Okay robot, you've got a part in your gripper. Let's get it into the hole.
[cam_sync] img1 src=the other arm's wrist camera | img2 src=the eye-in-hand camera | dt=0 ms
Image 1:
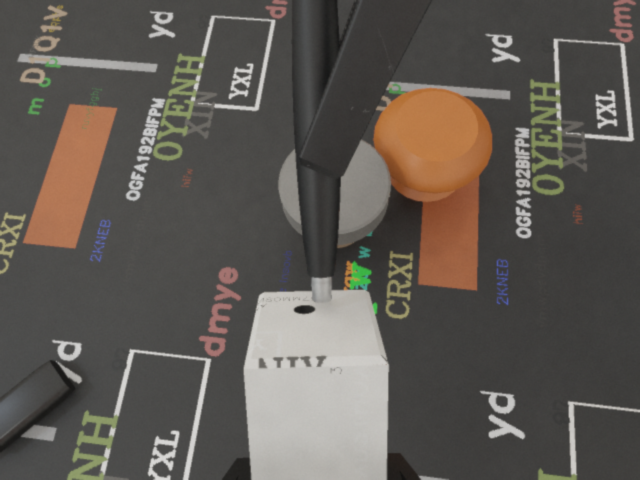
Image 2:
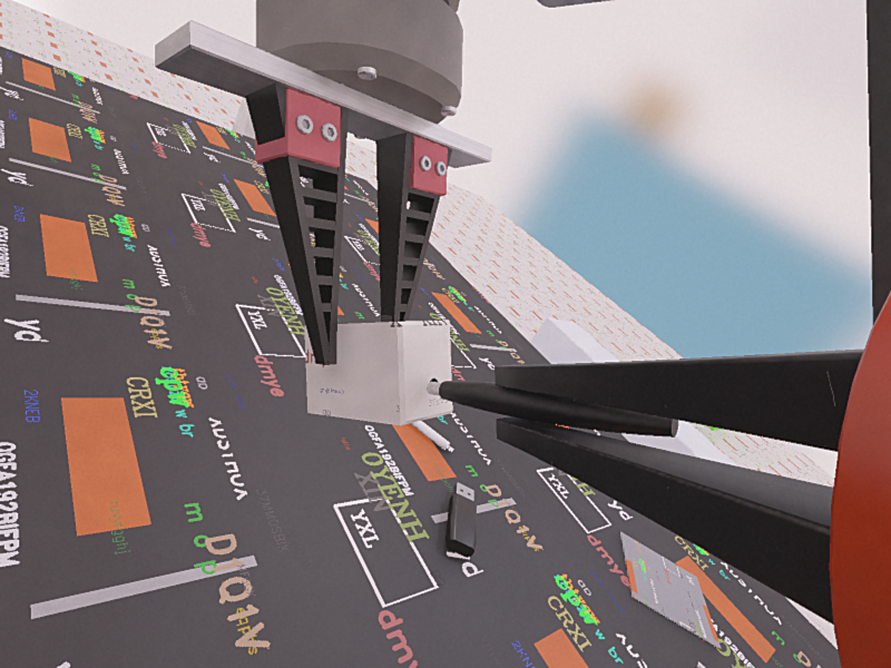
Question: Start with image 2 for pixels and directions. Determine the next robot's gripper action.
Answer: Swing the part's rear end 3.6° up in the image, pivoting on its leading end. Shift the part 0.8 mm up in the image and 3.2 mm away from the camera. Then push it straight in.
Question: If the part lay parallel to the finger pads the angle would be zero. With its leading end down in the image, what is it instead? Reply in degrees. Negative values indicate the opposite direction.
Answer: -3.6
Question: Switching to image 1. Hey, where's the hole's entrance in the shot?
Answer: (304, 309)
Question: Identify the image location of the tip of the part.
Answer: (321, 299)
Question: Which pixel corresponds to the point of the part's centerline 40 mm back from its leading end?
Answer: (316, 77)
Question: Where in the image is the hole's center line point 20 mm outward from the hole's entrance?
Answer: (301, 205)
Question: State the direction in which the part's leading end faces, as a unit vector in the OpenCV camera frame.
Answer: [0.02, 0.97, 0.24]
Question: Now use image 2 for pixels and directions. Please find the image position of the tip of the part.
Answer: (430, 387)
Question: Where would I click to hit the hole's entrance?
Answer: (433, 385)
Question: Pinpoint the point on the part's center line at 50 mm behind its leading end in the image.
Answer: (599, 413)
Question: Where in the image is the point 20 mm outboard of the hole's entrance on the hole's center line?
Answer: (490, 388)
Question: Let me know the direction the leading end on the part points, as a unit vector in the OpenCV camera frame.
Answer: [-0.77, -0.05, 0.63]
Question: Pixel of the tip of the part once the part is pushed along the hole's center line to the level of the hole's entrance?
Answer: (426, 387)
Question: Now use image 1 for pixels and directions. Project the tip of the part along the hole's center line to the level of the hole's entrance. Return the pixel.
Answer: (322, 308)
